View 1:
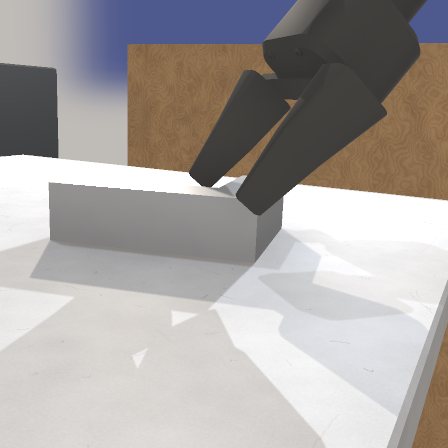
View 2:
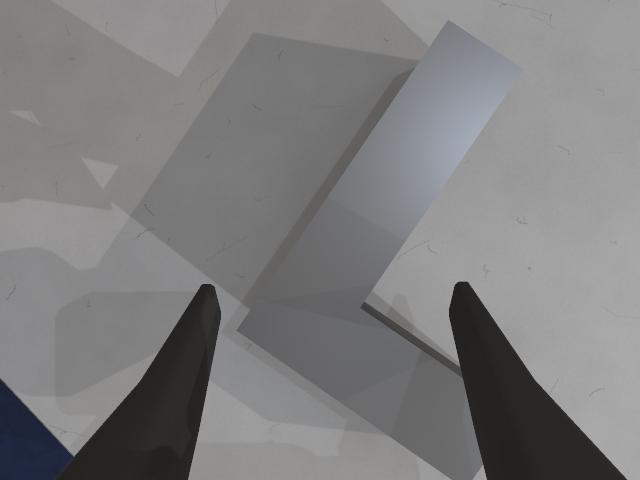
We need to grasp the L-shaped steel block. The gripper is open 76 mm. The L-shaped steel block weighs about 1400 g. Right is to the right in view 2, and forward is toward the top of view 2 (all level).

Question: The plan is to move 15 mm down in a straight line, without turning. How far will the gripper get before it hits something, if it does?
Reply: About 10 mm
